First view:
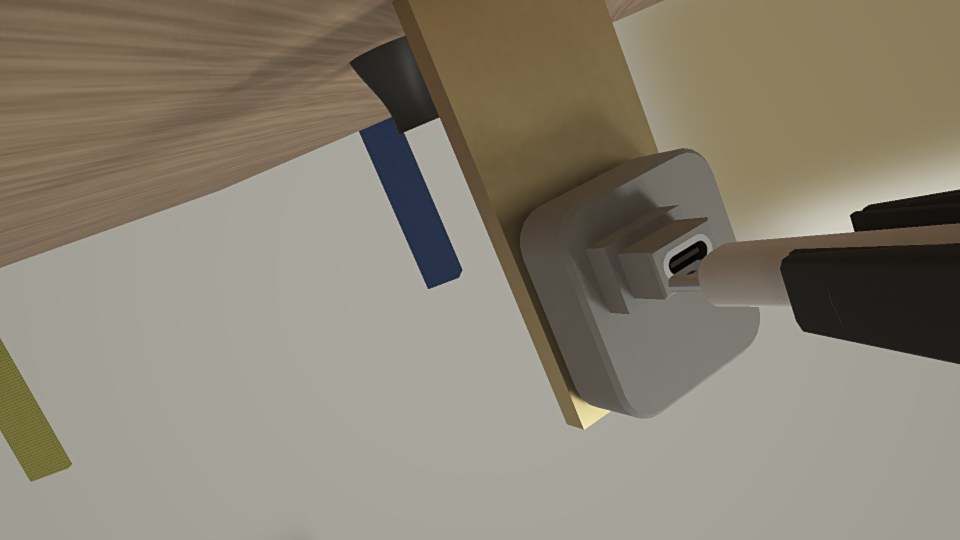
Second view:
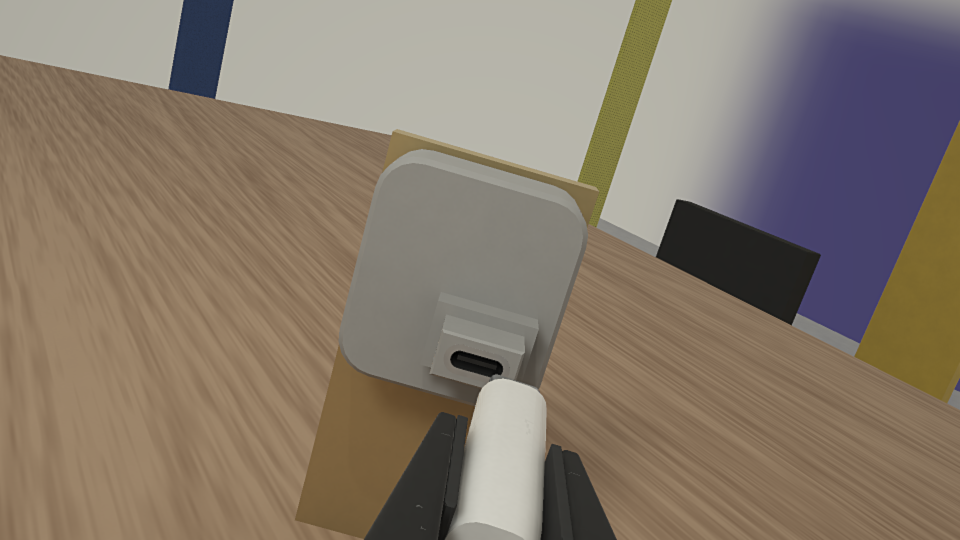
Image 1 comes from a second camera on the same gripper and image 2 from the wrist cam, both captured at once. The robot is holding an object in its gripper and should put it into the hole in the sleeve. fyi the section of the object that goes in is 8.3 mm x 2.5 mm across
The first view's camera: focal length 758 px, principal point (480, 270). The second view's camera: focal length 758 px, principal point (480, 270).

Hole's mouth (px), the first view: (688, 257)
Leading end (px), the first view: (685, 275)
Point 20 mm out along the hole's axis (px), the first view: (791, 254)
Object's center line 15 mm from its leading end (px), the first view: (768, 272)
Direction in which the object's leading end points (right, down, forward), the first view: [-0.52, 0.03, 0.85]
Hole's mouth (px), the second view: (476, 364)
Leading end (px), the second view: (514, 387)
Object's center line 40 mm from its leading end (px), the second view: (492, 533)
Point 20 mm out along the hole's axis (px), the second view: (470, 418)
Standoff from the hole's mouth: 5.4 mm
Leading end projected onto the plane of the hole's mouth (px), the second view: (514, 373)
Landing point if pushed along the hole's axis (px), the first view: (661, 275)
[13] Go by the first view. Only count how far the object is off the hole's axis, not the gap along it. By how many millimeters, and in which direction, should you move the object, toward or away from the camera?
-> 5.8 mm away from the camera
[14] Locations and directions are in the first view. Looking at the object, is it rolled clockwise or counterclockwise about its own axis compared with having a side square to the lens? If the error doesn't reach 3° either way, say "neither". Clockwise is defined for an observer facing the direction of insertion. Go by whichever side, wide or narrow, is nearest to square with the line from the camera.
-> Counterclockwise
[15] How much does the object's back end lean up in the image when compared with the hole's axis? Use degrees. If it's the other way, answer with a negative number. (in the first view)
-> 2
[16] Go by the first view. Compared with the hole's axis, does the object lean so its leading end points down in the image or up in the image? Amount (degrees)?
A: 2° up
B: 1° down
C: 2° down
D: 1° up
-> C
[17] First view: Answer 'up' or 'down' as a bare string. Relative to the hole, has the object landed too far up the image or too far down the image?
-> down
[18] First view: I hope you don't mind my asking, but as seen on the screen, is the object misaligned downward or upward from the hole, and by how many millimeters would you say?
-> Downward, 2.9 mm
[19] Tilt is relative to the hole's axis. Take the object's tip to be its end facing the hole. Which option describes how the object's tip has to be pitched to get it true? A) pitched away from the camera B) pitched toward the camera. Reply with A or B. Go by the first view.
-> A
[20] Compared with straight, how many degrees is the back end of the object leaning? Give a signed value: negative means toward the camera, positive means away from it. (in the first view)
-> +3°
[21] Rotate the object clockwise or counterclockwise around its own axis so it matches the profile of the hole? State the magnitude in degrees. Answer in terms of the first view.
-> Counterclockwise, 2°
